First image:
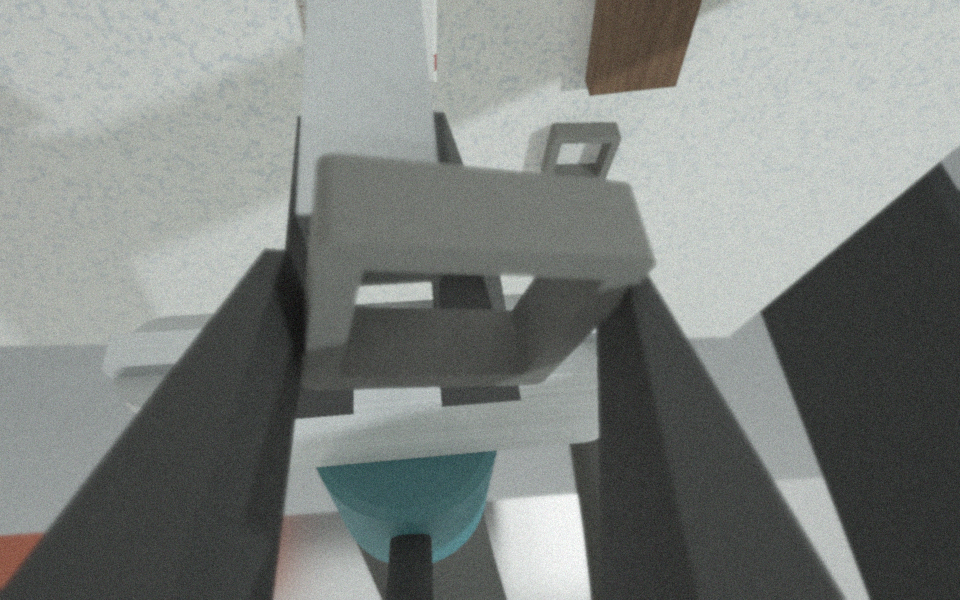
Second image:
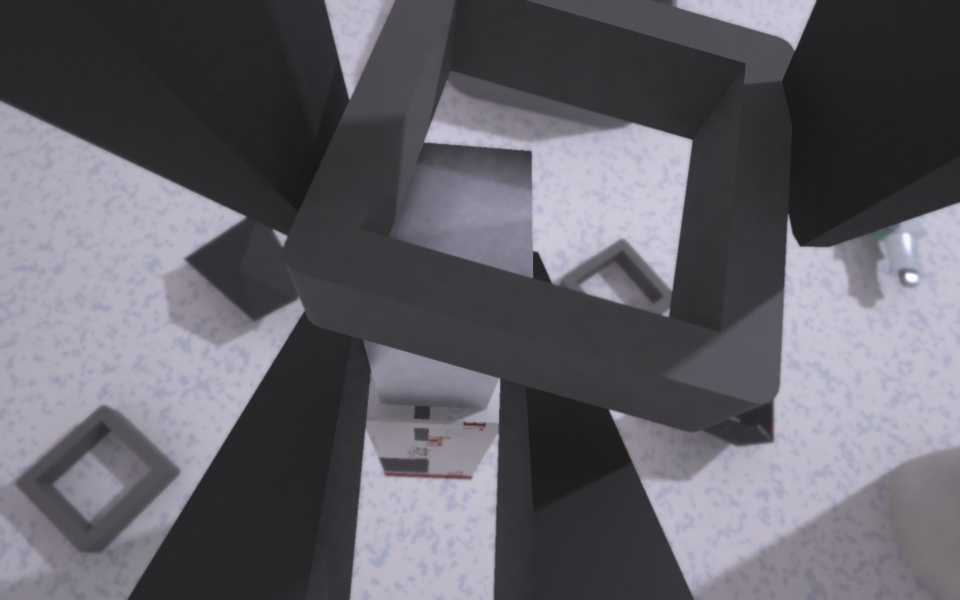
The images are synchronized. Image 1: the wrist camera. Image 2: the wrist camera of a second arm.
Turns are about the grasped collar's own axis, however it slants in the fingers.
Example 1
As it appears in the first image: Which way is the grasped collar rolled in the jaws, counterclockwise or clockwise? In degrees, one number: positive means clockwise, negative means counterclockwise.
13

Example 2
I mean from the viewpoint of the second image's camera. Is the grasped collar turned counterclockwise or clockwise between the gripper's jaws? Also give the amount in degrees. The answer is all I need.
13° clockwise

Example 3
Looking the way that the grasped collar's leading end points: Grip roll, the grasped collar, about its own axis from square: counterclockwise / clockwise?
Clockwise
